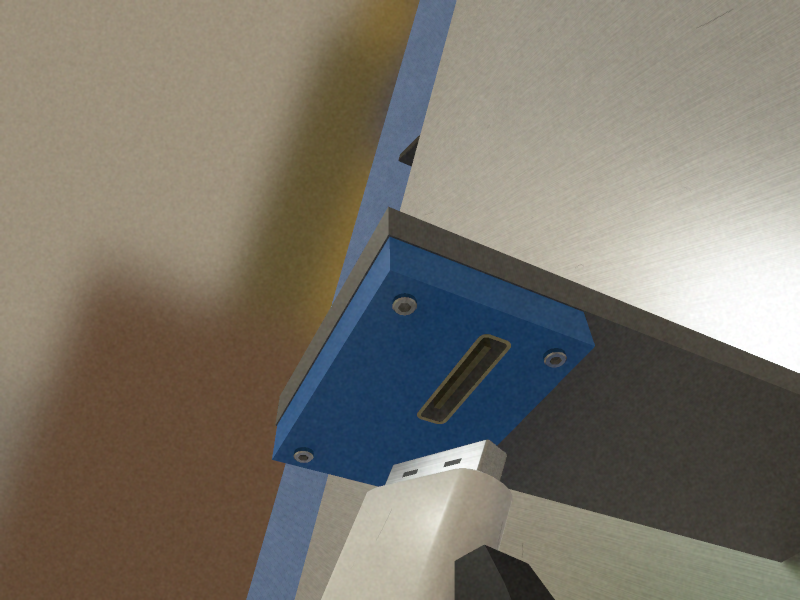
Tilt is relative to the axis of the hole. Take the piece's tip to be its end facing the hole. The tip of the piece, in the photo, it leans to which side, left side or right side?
right
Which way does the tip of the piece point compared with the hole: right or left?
Right
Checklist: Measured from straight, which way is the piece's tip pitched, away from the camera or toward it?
The tip is pitched 4.4° toward the camera.
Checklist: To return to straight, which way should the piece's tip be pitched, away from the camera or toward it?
The tip should be pitched 4.4° away from the camera.
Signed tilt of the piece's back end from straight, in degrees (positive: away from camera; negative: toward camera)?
+4.4°
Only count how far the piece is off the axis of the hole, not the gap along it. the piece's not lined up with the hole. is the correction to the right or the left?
to the right
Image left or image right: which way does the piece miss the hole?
Image left
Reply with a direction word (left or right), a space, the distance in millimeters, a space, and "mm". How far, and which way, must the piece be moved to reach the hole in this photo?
right 4.2 mm
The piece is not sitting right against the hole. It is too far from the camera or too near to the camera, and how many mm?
Too near to the camera, by 5.7 mm.
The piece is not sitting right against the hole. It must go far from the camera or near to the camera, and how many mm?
Far from the camera, by 5.7 mm.
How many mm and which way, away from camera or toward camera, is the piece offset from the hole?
5.7 mm toward the camera.
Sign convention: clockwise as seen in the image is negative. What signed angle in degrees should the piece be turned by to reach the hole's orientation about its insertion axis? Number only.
13.8
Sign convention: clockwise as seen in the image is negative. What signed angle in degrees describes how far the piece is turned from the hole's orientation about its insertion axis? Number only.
-13.8
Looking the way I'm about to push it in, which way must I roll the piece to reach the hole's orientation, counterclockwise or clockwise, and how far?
Counterclockwise, 13.8°.
